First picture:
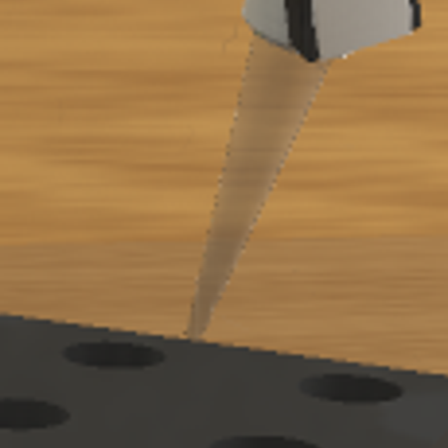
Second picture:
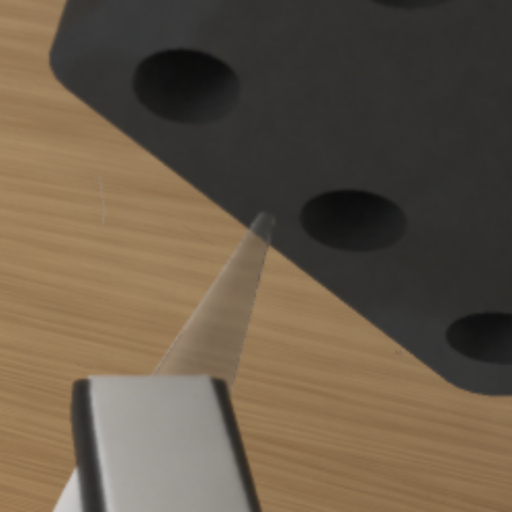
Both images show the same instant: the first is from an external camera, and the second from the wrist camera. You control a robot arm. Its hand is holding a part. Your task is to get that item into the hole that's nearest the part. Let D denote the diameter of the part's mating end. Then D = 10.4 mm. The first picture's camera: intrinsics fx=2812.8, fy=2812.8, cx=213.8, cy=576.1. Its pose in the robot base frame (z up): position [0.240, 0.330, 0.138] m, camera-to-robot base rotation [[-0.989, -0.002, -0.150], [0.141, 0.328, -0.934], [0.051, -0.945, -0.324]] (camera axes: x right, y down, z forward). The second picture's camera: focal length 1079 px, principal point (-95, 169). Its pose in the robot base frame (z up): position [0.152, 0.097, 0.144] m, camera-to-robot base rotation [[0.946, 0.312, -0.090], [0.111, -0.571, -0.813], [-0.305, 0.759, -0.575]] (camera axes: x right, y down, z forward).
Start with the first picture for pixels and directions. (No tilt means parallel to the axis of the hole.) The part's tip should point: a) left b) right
b
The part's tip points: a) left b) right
a
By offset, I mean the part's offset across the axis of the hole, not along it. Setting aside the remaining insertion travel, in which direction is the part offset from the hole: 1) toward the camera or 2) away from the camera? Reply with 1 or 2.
2
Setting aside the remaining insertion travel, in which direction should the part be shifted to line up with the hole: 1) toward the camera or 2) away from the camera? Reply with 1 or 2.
1
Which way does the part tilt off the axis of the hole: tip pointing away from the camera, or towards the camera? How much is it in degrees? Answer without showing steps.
10° away
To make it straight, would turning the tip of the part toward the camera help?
Yes
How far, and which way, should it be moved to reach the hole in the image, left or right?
10.1 mm left
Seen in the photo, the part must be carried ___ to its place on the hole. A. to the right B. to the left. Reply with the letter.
B
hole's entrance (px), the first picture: (113, 354)
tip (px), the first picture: (192, 336)
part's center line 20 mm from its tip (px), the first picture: (240, 198)
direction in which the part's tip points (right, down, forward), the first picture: [-0.30, 0.83, 0.47]
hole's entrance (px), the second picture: (352, 221)
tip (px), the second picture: (266, 218)
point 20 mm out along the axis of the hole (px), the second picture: (341, 349)
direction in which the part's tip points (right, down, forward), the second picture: [0.48, -0.53, 0.69]
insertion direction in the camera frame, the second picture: [0.30, -0.76, 0.57]
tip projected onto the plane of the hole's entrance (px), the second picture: (268, 207)
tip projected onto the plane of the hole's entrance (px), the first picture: (192, 350)
